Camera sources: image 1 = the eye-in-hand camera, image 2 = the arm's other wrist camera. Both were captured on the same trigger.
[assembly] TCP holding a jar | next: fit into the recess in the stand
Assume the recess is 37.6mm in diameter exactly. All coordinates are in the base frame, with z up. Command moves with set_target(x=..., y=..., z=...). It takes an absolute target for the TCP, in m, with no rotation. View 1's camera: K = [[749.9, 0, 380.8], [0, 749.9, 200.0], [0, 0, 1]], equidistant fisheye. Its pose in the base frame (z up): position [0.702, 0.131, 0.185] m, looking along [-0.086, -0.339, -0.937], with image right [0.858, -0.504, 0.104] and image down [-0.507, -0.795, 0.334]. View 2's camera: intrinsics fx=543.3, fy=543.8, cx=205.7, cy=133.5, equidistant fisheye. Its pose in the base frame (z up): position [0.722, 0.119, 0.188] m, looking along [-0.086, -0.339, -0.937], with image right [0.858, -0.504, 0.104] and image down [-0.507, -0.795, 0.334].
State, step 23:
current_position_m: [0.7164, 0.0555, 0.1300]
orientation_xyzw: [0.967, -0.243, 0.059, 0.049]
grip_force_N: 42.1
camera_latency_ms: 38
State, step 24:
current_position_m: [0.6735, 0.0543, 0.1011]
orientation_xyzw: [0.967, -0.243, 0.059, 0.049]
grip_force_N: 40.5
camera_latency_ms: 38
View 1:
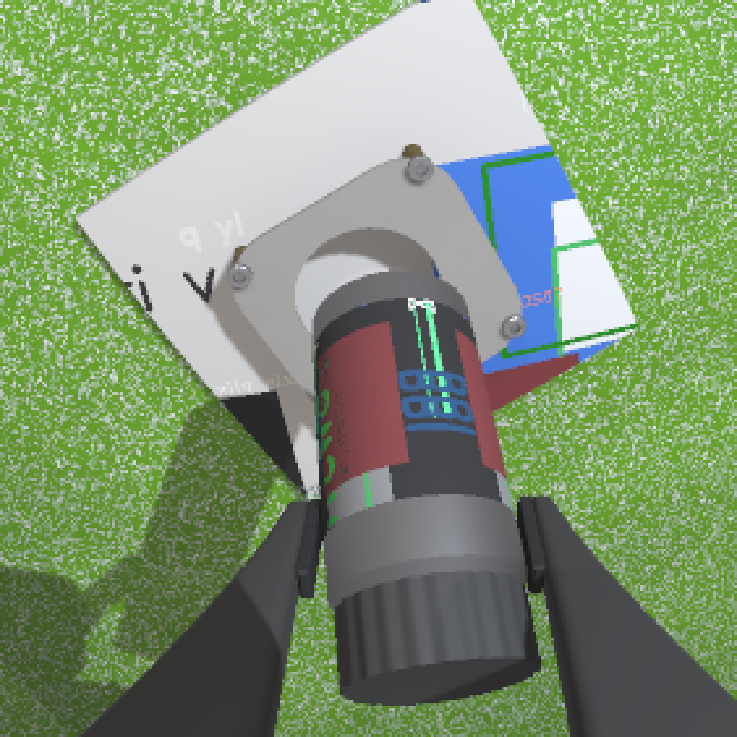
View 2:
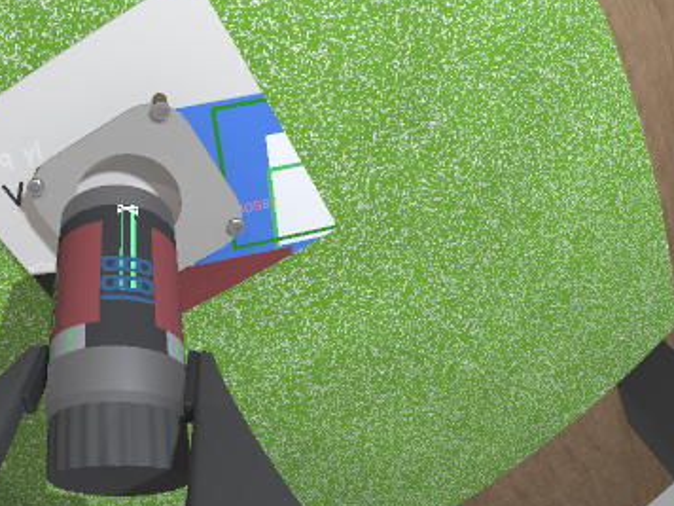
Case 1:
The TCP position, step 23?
[0.7164, 0.0555, 0.1300]
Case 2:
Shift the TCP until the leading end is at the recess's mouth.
set_target(x=0.6637, y=0.0370, z=0.0532)
